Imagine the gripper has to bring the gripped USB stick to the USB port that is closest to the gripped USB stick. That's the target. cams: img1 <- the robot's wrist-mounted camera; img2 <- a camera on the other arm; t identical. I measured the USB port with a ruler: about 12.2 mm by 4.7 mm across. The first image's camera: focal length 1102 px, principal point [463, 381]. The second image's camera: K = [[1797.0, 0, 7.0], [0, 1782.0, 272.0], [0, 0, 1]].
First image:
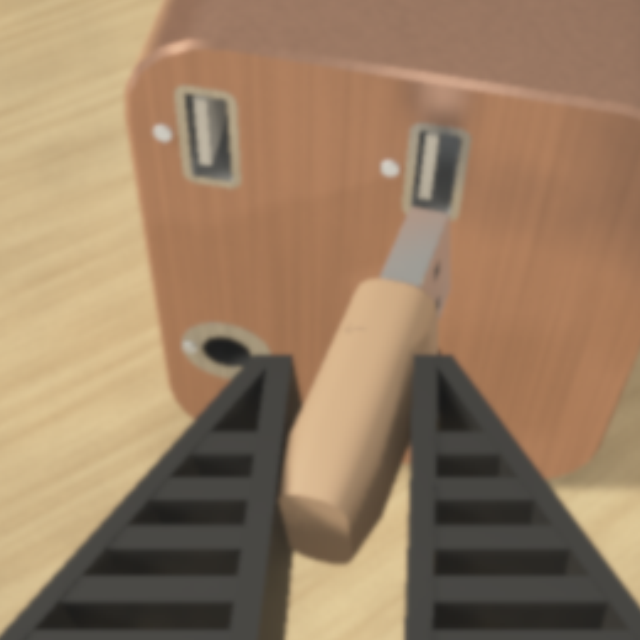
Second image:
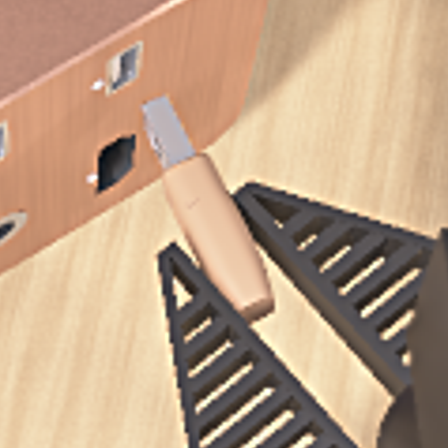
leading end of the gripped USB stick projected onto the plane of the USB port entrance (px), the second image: [127, 75]
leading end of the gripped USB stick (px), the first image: [431, 249]
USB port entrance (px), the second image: [124, 68]
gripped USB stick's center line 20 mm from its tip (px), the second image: [207, 216]

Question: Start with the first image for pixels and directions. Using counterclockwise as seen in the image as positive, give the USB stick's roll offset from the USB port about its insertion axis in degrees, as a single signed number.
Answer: 7.0

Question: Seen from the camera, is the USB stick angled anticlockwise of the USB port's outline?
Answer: Yes
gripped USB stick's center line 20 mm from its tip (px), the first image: [376, 383]

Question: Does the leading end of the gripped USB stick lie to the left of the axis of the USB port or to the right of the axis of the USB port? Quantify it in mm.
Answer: 0.8 mm right
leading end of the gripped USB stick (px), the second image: [155, 113]
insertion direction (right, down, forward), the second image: [-0.54, -0.79, 0.29]

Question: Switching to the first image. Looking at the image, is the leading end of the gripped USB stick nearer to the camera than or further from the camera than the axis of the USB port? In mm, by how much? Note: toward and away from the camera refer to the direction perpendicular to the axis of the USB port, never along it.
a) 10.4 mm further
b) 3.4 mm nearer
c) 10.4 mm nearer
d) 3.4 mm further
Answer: d

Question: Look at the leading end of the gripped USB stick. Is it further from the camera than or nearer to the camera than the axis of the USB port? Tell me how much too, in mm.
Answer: 3.4 mm further
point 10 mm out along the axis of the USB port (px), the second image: [158, 114]
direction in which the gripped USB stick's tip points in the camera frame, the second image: [-0.38, -0.86, 0.33]
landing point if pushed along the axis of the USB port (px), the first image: [439, 196]
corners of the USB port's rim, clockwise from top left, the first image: [419, 129], [462, 136], [450, 215], [410, 209]
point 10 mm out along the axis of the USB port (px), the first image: [425, 237]
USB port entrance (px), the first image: [435, 174]
